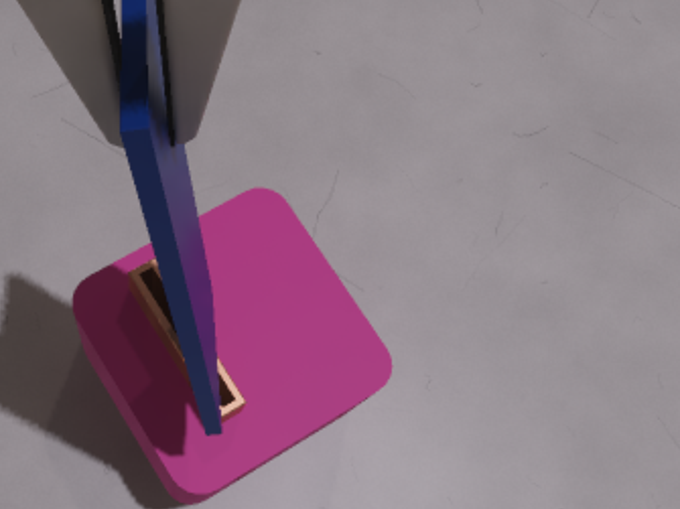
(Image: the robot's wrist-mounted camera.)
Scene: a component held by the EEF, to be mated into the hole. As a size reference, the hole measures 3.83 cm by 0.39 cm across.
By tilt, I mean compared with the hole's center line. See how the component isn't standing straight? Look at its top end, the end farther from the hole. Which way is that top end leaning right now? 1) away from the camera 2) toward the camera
1

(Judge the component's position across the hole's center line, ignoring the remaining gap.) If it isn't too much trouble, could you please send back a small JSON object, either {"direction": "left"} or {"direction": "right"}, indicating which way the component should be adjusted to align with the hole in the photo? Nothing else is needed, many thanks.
{"direction": "left"}

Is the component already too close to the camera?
Yes

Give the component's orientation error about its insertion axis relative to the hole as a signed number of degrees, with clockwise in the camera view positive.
28°

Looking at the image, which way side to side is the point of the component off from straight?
Right
